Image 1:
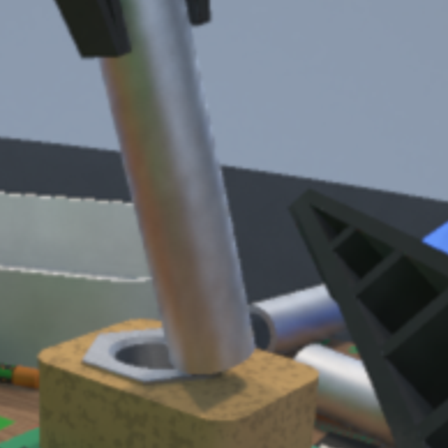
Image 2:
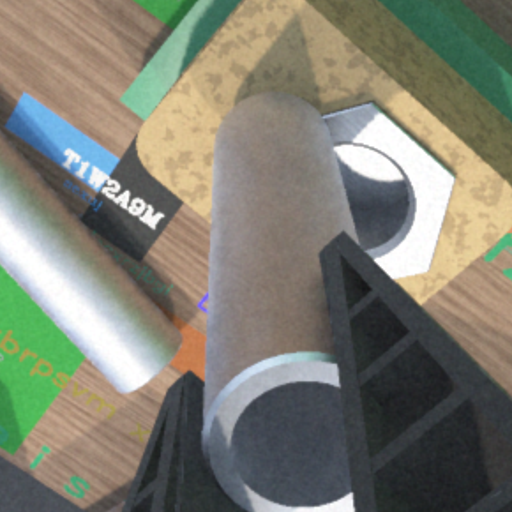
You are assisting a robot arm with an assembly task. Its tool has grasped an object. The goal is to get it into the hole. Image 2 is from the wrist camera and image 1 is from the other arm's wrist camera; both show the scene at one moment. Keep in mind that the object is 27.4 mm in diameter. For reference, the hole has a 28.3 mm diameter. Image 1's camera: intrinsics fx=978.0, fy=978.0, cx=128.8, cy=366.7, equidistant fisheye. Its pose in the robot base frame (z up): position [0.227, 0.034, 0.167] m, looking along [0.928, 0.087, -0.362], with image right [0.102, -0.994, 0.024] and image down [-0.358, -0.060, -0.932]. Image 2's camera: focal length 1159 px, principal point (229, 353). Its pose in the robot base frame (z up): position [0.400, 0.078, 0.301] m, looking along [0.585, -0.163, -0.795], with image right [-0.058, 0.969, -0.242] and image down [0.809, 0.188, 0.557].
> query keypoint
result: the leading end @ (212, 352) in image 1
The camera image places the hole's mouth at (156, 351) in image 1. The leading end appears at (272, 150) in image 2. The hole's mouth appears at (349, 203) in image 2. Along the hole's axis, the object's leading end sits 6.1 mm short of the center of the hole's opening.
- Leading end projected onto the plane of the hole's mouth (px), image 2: (278, 139)
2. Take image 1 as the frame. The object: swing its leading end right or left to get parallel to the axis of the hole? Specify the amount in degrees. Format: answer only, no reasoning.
Left, 14 degrees
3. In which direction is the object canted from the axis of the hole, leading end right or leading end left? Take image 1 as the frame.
Right
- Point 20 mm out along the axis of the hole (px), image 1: (158, 294)
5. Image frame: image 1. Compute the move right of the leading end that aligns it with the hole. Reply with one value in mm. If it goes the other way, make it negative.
-18.1
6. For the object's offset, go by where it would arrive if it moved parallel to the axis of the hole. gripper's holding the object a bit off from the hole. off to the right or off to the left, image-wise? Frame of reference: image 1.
to the right
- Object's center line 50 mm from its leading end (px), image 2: (281, 229)
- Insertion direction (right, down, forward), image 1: [-0.02, 0.93, 0.36]
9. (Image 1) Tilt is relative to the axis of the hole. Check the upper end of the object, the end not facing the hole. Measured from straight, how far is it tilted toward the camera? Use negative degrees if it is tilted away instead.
8°
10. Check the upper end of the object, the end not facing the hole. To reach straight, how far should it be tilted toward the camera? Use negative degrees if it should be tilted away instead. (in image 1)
-8°
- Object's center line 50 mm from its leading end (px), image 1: (181, 206)
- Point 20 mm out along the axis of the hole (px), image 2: (335, 243)
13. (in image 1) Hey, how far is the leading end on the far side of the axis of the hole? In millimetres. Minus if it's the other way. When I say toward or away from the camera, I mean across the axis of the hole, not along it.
-14.3
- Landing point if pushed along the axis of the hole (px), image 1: (211, 369)
